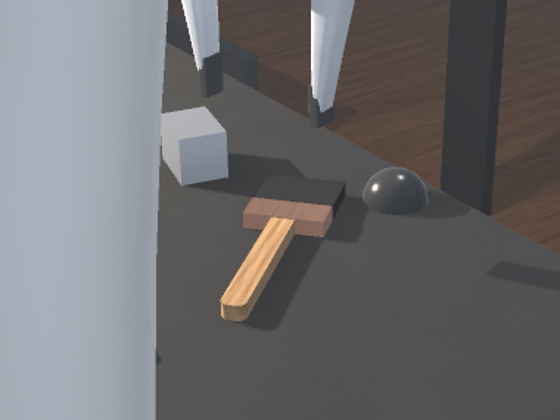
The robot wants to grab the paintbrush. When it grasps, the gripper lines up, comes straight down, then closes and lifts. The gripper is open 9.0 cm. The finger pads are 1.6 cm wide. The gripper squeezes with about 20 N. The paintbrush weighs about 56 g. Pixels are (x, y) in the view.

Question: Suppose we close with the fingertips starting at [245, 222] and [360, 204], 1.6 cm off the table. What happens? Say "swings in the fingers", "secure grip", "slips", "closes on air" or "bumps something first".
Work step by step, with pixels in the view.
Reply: Way in: clear.
Between the pads: nothing. They close 0.3 cm short of it.
Answer: closes on air
